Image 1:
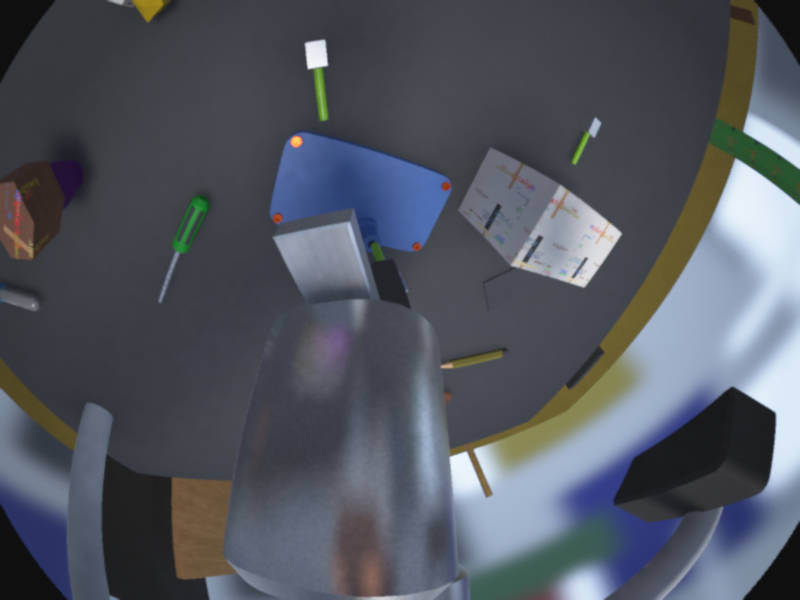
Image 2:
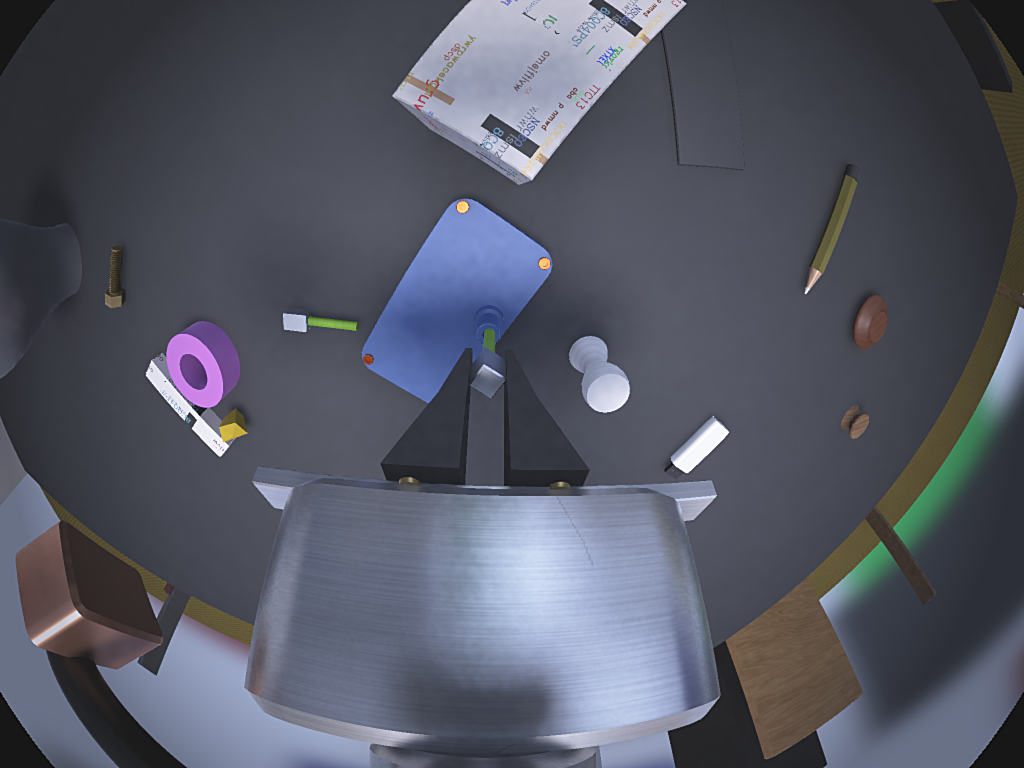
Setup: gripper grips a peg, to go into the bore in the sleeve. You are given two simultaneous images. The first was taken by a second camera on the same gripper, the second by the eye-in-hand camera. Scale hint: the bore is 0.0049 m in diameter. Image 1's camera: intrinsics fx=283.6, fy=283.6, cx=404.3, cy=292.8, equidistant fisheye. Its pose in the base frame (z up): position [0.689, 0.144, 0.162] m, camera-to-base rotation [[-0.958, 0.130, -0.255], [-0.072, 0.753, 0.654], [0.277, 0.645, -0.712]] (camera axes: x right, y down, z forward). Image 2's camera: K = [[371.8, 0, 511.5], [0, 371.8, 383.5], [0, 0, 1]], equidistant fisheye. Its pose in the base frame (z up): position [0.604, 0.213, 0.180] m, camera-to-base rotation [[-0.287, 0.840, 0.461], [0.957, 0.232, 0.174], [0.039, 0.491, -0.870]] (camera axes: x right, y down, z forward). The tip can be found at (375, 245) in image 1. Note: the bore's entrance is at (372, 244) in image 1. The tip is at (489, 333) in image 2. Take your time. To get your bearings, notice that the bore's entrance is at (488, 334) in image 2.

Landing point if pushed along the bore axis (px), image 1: (374, 244)
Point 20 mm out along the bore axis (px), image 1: (379, 264)
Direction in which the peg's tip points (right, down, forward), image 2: [-0.04, -0.49, 0.87]
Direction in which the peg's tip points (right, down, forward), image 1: [-0.28, -0.65, 0.71]
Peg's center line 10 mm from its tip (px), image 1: (378, 255)

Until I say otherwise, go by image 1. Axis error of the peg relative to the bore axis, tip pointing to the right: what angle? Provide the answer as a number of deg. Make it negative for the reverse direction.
0

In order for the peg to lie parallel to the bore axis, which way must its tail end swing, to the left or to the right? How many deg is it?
0°
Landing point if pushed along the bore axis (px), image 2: (489, 332)

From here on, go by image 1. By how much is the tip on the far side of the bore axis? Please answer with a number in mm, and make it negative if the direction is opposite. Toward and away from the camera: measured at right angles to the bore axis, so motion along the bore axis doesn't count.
1
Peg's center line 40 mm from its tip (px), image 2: (487, 378)

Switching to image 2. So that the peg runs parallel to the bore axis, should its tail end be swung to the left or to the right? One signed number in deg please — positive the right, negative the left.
0
